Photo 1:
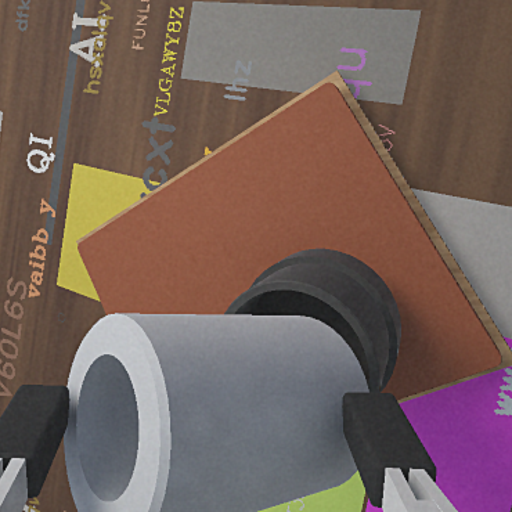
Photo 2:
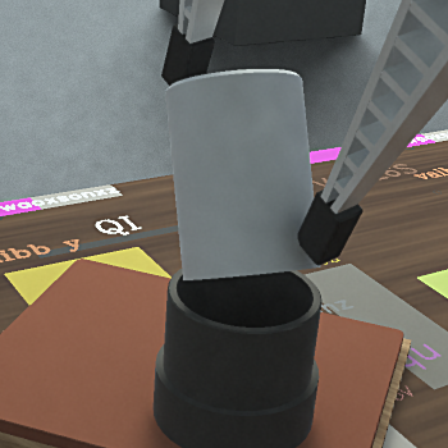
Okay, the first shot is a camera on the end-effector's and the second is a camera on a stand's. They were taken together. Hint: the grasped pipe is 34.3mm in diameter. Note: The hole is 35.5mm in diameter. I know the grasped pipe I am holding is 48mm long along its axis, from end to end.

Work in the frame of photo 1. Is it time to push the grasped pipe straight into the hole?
No. Swing the grasped pipe's tail end 27° right and 11° down in the image, pivoting on its leading end. Move the grasped pipe 5 mm left and 3 mm up in the image. Then guide it straight in.
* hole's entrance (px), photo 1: (290, 364)
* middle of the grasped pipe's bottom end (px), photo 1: (302, 397)
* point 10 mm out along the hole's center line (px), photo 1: (278, 380)
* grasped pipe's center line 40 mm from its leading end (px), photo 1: (146, 418)
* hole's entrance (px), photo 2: (245, 291)
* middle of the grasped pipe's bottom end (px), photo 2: (252, 273)
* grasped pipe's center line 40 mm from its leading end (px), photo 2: (236, 113)
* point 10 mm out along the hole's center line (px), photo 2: (248, 256)
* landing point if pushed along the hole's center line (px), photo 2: (249, 302)
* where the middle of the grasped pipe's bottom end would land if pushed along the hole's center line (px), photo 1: (311, 382)

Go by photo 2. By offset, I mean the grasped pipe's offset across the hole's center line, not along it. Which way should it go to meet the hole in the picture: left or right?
Left

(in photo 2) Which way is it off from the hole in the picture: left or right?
Right
